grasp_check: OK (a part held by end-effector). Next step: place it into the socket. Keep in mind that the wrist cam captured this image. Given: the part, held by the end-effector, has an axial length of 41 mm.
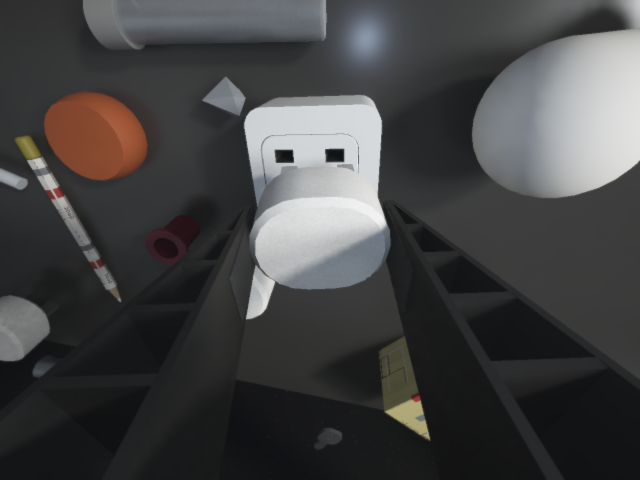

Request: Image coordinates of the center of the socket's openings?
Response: [310, 176]
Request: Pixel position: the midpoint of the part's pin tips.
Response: [318, 190]
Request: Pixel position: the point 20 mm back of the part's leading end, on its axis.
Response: [319, 215]
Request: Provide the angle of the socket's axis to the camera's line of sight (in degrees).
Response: 21.3
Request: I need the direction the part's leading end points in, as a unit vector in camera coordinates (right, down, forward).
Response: [-0.02, -0.58, 0.81]
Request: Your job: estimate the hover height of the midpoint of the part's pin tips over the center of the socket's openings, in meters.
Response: 0.0092
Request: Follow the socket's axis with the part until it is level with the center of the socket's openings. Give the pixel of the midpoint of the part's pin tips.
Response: [320, 182]
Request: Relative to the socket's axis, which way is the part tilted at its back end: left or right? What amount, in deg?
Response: 7.8 deg right
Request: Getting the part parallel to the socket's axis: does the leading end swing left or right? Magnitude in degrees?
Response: 7.8 deg right
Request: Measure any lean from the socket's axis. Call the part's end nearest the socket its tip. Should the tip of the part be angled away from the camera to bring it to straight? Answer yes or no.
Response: yes
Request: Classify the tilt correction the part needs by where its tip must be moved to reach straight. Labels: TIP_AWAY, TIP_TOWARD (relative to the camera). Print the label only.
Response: TIP_AWAY
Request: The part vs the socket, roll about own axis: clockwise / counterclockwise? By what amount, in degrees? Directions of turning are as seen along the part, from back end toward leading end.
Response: 0.8 deg clockwise
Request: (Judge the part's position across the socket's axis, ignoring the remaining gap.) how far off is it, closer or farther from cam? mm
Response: farther, 1.1 mm
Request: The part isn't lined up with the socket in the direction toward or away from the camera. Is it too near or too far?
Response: Too far
